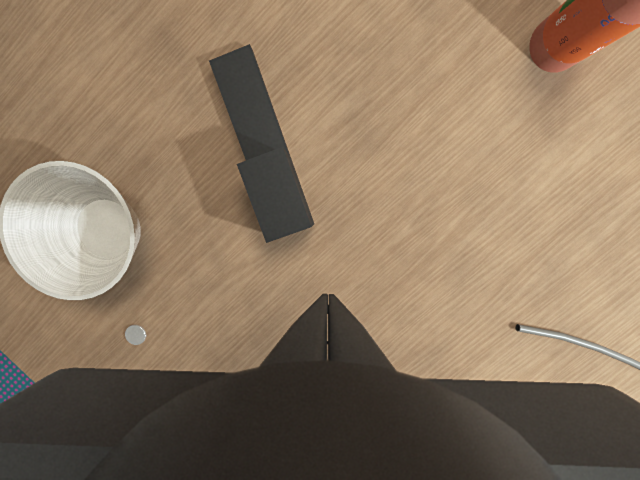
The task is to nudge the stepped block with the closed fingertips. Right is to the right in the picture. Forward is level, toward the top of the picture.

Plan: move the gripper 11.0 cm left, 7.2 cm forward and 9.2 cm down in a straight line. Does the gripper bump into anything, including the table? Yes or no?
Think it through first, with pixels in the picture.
Path of the gripper's tip: [328, 305] to [202, 187]
Height above the table: 10.6 cm to 1.4 cm
Nothing is in the way.
Answer: No
